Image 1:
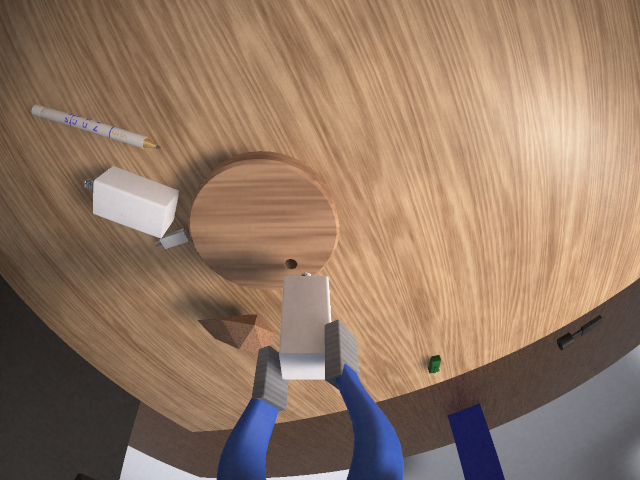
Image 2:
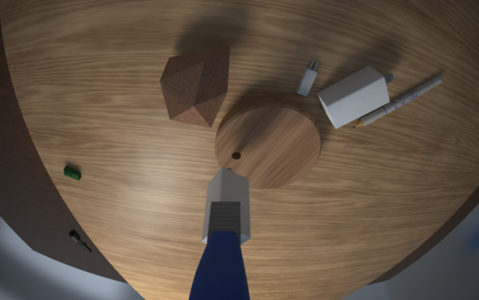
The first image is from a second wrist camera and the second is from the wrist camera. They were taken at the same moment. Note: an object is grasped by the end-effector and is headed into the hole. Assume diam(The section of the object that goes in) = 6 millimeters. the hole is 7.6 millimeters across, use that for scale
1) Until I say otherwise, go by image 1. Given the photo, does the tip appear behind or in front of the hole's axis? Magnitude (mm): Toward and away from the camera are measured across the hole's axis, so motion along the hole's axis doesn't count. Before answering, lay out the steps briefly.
Image 1: tip at [306, 276], hole at [290, 264]
Image 2: tip at [228, 170], hole at [236, 155]
Let g be the gap along the axis, d the offset away from image 1's camera, and s the offset to the right in image 1
s ≈ 9.4 mm
In image 1 it looks 6.3 mm out along the axis: 0.62 g + 0.78 d - 0.03 s = 6.3
In image 2 it looks 11.2 mm out along the axis: 0.65 g - 0.44 d + 0.63 s = 11.2
Solving: g = 9.0 mm, d = 1.3 mm
=> behind, 1.3 mm
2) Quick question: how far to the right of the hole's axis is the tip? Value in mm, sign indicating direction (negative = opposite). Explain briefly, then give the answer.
Tip at [306, 276], hole at [290, 264]
Gap along the axis ≈ 9.1 mm
Pushed straight in, it lands at [306, 266]
Its miss has a component of 15.4 px to the right
Scale that way ≈ 1.65 px/mm
Offset = 15.4 / 1.65 = 9.3 mm
=> 9.3
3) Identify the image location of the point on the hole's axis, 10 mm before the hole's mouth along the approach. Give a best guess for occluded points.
[290, 274]
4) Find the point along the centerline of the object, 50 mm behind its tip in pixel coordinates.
[306, 345]
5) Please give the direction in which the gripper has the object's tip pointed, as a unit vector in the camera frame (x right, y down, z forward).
[-0.04, -0.57, 0.82]
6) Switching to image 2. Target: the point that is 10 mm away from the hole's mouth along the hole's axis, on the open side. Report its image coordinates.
[236, 164]
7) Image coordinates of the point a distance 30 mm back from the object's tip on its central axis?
[227, 199]
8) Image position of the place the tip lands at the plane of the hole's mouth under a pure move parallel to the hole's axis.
[228, 162]
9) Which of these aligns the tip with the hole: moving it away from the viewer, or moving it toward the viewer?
toward
